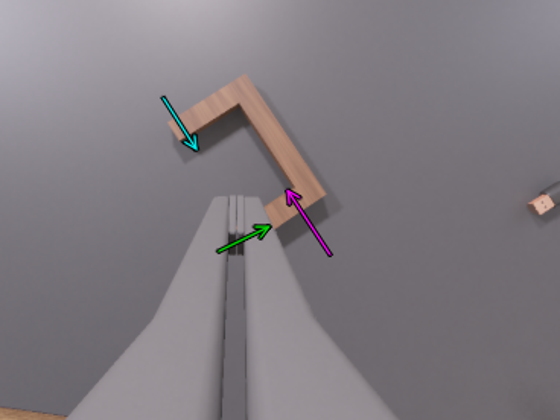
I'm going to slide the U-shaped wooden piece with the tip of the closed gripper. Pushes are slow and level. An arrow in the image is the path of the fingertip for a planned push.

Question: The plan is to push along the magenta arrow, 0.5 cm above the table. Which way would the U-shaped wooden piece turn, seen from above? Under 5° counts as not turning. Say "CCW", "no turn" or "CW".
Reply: no turn

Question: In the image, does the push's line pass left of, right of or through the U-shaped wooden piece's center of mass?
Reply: Through it

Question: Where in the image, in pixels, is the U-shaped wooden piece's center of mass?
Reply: [256, 152]

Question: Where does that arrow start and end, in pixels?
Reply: From [330, 254] to [287, 190]
